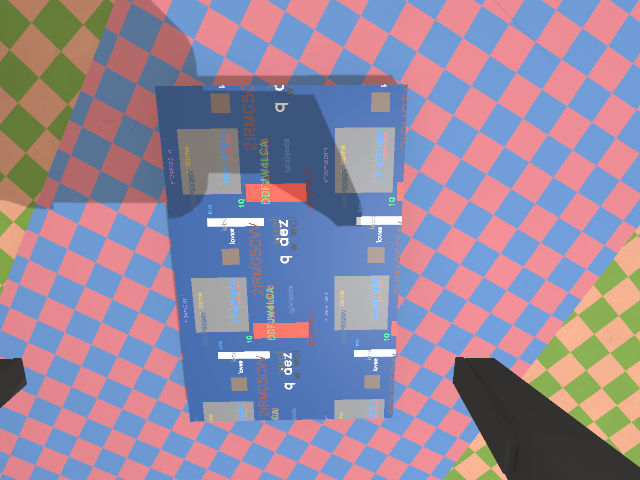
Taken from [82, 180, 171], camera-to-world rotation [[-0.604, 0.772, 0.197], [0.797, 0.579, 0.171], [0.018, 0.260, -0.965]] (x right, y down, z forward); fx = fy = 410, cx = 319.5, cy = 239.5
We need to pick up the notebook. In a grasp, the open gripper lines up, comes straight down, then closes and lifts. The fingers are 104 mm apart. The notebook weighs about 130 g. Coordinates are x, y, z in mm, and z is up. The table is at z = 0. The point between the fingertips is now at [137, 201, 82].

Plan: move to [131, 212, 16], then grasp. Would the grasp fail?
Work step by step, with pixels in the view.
Open fingertips: [170, 279] and [430, 280]
Their height above the table: 16 mm
Way in: clear.
Between the pads: nothing. They close 4 mm short of it.
Answer: Yes

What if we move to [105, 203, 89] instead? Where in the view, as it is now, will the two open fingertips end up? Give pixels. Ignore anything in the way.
[83, 285] and [571, 285]

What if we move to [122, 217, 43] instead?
[171, 297] and [480, 297]

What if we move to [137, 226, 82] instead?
[118, 423] and [526, 420]
